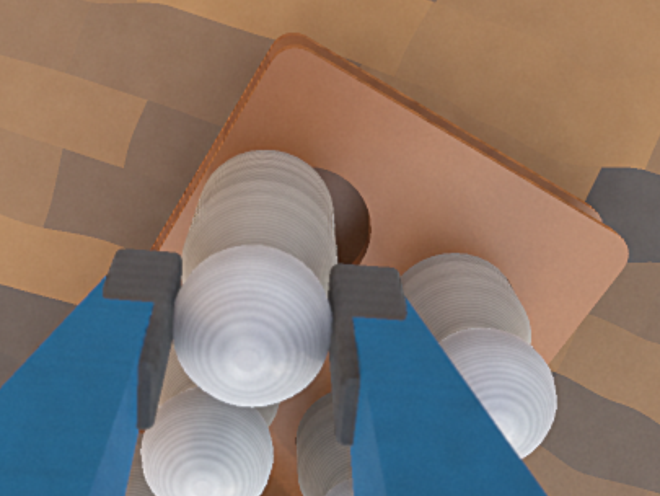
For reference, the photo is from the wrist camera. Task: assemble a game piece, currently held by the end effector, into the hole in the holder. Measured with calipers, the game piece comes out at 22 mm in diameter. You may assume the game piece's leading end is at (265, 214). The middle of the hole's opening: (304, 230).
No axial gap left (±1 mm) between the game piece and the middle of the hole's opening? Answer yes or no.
No
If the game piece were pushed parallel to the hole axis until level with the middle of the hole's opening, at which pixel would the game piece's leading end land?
(265, 206)
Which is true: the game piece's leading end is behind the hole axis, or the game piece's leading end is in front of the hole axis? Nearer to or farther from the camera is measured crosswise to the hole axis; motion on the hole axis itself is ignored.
In front
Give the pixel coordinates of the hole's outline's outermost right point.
(371, 228)
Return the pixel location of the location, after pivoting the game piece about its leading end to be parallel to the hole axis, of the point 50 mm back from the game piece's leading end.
(261, 346)
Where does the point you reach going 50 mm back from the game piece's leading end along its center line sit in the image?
(249, 347)
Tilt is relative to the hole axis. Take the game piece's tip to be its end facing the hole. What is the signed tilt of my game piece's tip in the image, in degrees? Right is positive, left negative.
2°
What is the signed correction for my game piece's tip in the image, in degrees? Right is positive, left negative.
-2°
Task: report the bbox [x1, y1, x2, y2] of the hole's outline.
[238, 167, 371, 291]
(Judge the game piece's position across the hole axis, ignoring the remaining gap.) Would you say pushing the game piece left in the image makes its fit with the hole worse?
Yes
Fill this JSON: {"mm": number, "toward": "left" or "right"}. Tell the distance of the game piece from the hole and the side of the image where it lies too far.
{"mm": 6.3, "toward": "left"}
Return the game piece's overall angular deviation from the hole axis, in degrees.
2 deg
